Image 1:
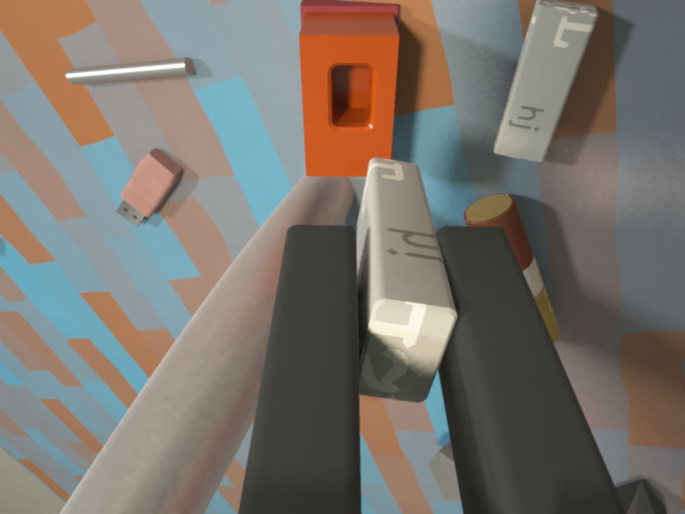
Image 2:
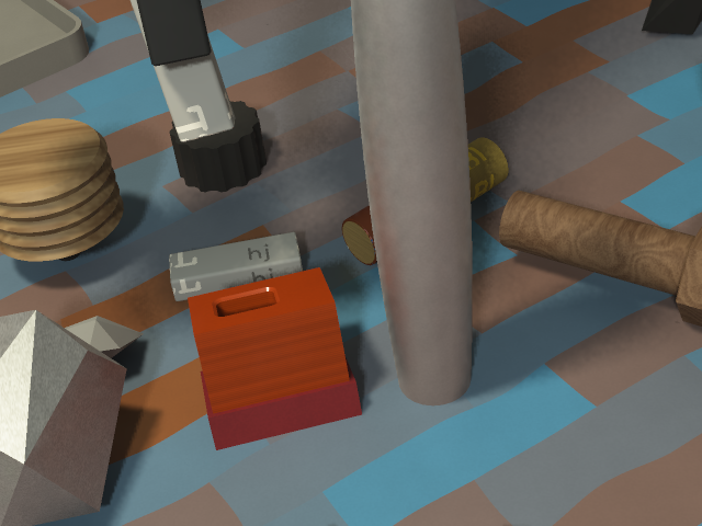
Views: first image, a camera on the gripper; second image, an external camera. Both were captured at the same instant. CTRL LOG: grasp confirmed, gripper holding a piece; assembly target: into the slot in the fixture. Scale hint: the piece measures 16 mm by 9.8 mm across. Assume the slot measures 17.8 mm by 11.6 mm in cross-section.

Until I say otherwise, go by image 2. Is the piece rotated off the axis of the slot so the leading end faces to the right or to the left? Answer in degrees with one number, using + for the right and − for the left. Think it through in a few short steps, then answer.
Leading end at (208, 130)
20 mm back along its center line: (186, 65)
If it were straight, that would be at (193, 62)
The difference has a component of 7.7 px to the left
At about 3.6 px/mm, that's 7.7 / 3.6 = 2.1 mm
Its back end leans asin(2.1 / 20) = 6° that way, so its leading end points to the right
Answer: 6
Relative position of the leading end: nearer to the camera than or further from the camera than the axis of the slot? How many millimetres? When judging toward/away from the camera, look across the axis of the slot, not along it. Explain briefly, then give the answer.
Image 2: leading end at (208, 130), slot at (245, 301)
Image 1: leading end at (387, 197), slot at (351, 98)
Let g be the gap along the axis, d the offset away from image 2's camera, and s the offset to the right in image 2
s ≈ 0.2 mm
In image 2 it looks 50.1 mm out along the axis: 0.91 g + 0.42 d = 50.1
In image 1 it looks 6.9 mm across the axis (right is positive): 1.0 d - 0.04 s = 6.9
Solving: g = 51.9 mm, d = 6.9 mm
Answer: 6.9 mm further
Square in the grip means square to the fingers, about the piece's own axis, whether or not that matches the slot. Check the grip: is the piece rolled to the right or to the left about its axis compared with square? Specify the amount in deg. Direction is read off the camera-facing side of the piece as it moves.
9 degrees left
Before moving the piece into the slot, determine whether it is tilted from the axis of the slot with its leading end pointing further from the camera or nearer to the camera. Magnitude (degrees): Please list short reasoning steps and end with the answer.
Leading end at (208, 130)
20 mm back along its center line: (186, 65)
If it were straight, that would be at (193, 62)
The difference has a component of 0.5 px nearer to the camera
At about 0.86 px/mm, that's 0.5 / 0.86 = 0.6 mm
Its back end leans asin(0.6 / 20) = 2° that way, so its leading end points further from the camera
Answer: 2 degrees further
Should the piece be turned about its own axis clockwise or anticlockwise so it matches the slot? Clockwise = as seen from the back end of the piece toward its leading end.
Anticlockwise
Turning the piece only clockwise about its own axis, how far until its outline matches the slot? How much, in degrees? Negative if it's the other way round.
-9
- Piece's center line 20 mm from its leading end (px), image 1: (392, 250)
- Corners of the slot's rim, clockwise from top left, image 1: (330, 66), (373, 66), (371, 128), (331, 128)
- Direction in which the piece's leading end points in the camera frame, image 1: [0.04, -0.54, 0.84]
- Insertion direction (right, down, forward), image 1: [0.01, -0.63, 0.78]
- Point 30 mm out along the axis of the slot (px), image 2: (225, 209)
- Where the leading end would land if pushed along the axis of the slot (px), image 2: (244, 292)
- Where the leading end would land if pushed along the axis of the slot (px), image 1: (376, 100)
